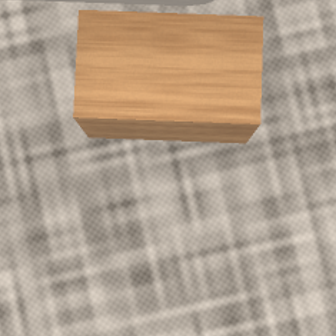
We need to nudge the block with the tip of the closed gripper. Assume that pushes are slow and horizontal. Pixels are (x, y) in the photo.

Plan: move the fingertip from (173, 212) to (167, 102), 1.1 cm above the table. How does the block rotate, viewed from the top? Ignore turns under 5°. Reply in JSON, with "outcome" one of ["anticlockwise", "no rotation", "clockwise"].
{"outcome": "no rotation"}
